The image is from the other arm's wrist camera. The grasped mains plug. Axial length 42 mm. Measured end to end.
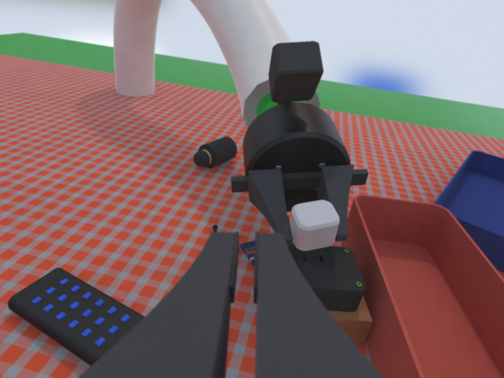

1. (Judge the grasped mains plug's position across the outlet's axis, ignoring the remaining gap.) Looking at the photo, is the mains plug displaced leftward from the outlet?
Yes
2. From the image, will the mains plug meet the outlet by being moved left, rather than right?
No
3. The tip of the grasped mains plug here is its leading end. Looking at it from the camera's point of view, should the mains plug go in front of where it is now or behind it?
behind
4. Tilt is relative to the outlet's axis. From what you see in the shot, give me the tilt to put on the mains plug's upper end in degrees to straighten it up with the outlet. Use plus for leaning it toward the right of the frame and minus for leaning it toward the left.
2°
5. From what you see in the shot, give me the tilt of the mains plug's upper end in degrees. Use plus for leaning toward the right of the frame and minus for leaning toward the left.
-2°
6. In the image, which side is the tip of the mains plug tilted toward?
Right
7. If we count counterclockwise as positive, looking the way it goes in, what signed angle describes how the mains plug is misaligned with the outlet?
13°
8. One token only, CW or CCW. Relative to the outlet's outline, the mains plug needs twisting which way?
CW
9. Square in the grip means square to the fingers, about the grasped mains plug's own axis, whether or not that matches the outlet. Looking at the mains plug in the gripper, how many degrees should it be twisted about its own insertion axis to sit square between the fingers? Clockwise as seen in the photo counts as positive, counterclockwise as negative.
9°
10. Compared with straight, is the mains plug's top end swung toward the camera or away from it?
The top end is swung toward the camera.
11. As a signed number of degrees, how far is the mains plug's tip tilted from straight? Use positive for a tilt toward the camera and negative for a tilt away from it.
-15°
